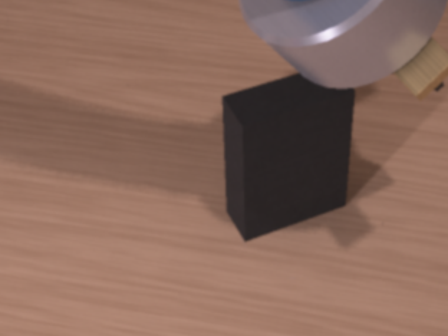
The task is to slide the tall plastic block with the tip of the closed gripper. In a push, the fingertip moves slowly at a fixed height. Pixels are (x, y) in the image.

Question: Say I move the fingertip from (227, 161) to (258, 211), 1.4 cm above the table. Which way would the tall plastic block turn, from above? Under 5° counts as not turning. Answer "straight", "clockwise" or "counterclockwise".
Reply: counterclockwise
